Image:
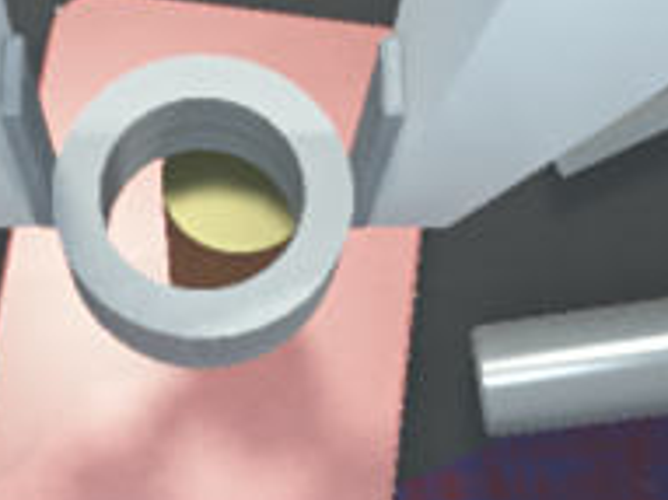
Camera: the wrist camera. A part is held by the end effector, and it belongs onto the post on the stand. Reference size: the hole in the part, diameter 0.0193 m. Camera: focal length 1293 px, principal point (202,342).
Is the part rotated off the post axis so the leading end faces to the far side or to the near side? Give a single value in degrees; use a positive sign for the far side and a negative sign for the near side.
0
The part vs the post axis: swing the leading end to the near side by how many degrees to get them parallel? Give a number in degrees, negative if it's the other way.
0
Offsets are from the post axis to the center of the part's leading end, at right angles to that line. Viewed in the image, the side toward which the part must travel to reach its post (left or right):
Right
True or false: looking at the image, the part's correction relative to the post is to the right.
True
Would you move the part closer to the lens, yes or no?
No
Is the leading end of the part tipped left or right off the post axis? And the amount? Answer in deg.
0°
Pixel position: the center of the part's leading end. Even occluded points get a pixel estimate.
(202,236)
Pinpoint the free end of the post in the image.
(239,176)
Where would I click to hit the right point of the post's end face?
(318,179)
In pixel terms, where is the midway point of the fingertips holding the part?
(202,198)
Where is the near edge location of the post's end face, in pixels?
(236,251)
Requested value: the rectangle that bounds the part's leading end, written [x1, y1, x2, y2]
[65, 110, 339, 369]
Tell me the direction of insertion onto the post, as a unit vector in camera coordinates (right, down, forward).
[0.00, 0.25, 0.97]
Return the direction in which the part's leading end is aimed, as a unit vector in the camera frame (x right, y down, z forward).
[0.00, 0.25, 0.97]
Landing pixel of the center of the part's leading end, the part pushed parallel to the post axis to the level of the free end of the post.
(202,240)
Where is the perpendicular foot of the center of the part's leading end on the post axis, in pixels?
(239,172)
